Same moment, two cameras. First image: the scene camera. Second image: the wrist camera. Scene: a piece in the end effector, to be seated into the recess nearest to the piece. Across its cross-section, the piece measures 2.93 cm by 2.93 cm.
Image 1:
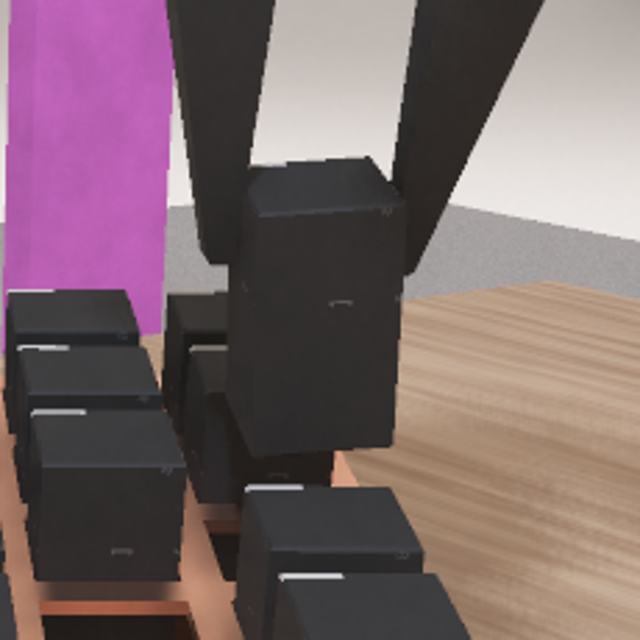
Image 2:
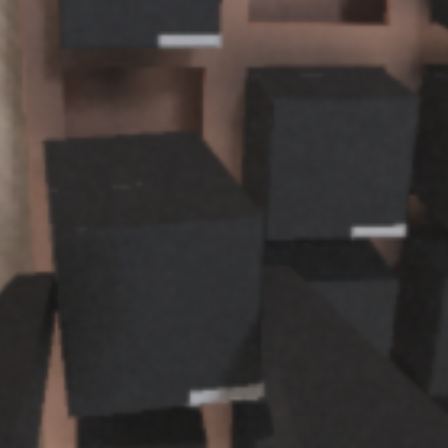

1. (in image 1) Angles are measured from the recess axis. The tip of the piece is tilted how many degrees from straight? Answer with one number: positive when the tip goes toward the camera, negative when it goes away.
-4°
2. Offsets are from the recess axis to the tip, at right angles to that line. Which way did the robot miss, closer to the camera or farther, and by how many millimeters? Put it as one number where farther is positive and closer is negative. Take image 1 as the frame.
+6.8 mm
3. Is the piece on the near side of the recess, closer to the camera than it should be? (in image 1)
No
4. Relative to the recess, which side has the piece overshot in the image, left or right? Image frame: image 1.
Right
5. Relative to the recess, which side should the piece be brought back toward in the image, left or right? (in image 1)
Left
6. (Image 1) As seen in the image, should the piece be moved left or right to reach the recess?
Left
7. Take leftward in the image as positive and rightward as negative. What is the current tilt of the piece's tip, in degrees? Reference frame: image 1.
-3°
